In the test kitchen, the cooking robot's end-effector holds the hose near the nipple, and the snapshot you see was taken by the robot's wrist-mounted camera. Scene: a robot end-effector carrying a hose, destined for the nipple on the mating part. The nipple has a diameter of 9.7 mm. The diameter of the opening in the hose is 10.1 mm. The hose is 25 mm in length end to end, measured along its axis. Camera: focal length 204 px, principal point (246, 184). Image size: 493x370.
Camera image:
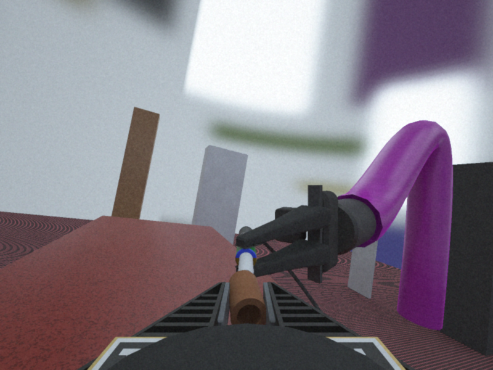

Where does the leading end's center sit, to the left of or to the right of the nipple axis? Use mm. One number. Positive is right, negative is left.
-1.6

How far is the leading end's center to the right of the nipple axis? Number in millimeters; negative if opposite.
-1.6

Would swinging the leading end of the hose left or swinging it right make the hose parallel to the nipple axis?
Right

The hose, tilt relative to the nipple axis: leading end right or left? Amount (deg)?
Left, 7.0 degrees

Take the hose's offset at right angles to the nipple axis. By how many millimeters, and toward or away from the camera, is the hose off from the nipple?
1.3 mm toward the camera.

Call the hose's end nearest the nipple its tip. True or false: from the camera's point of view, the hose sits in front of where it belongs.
True

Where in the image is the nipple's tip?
(245, 276)

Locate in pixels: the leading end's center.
(242, 284)

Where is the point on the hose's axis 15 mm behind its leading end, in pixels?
(246, 301)

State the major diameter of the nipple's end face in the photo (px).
13 px

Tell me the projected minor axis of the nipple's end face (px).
13 px

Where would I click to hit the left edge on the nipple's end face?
(239, 275)

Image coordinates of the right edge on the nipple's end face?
(252, 276)

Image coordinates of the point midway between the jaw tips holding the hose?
(246, 295)

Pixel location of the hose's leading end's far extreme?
(242, 298)

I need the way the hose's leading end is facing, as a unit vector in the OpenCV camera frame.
[-0.12, -0.04, 0.99]

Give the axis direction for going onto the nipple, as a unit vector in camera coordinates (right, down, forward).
[0.00, -0.01, 1.00]

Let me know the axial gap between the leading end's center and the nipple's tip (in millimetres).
12.2 mm

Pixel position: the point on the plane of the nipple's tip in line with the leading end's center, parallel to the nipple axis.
(243, 273)

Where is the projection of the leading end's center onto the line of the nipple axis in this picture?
(245, 286)

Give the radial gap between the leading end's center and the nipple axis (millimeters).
2.1 mm
